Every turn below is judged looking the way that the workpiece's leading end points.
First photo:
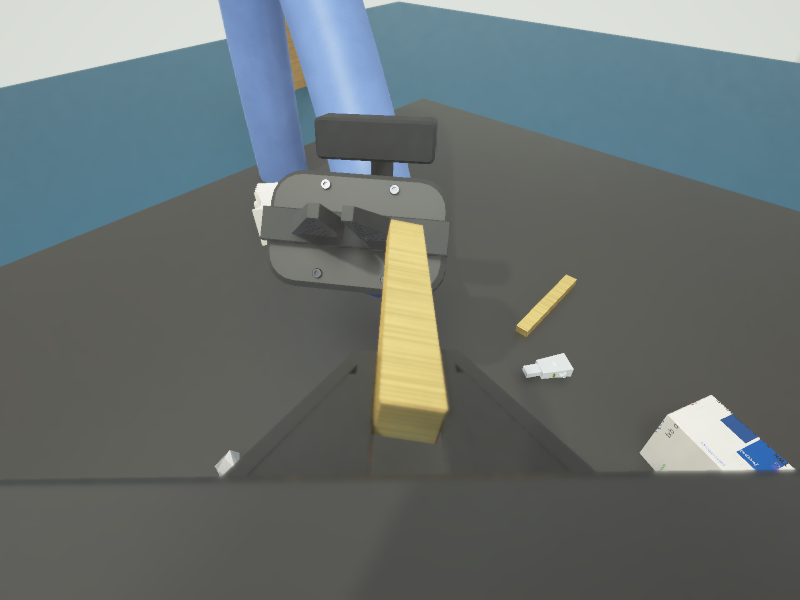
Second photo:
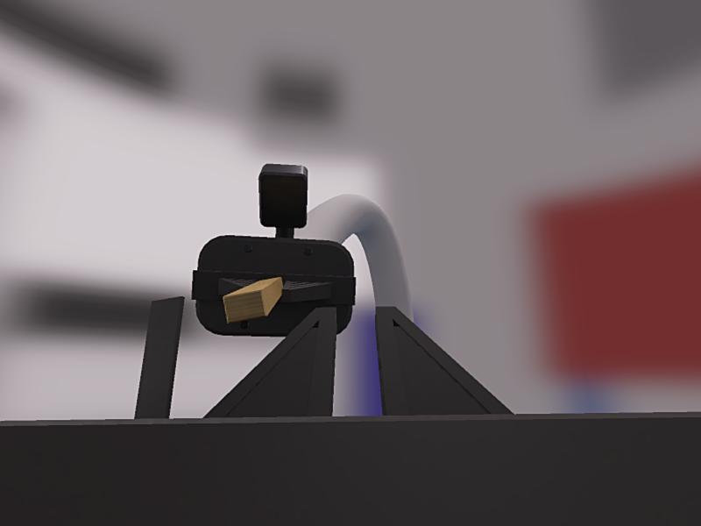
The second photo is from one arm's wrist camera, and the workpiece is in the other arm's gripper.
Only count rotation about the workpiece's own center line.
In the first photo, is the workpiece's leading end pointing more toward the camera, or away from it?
Away
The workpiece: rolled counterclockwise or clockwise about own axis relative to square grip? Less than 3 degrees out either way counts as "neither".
Clockwise
